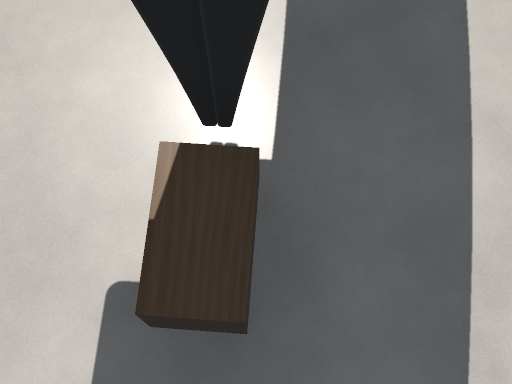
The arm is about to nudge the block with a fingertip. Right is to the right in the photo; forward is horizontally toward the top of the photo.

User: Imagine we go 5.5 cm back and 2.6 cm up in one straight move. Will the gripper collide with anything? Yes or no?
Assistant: Yes
